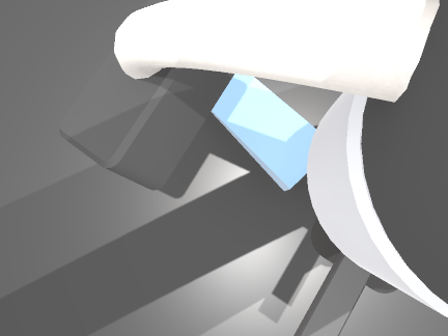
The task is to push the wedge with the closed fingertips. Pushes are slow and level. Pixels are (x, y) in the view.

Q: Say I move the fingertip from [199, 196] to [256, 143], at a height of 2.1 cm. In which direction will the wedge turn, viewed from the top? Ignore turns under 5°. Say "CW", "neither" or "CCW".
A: neither
